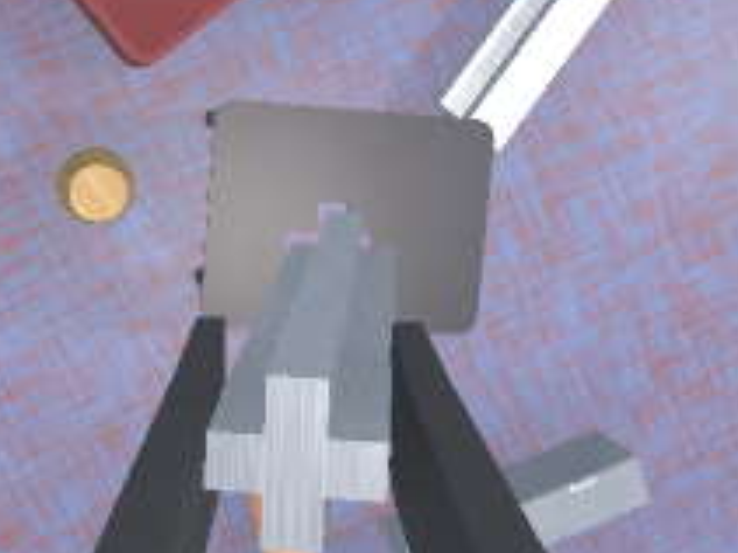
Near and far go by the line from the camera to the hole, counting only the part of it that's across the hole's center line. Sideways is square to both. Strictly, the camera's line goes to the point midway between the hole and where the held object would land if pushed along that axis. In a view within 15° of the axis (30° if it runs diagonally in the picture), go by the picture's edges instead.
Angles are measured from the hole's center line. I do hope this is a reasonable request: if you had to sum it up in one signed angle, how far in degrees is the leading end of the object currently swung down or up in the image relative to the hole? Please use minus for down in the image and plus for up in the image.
+12°
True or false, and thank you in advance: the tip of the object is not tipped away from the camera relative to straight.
False
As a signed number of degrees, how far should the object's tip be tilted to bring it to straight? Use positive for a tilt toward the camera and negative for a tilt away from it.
+13°
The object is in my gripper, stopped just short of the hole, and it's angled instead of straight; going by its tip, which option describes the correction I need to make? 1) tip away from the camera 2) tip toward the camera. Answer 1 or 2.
2
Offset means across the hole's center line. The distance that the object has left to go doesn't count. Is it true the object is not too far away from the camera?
Yes
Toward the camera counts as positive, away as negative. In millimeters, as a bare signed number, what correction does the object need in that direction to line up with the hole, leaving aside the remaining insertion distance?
-3.9
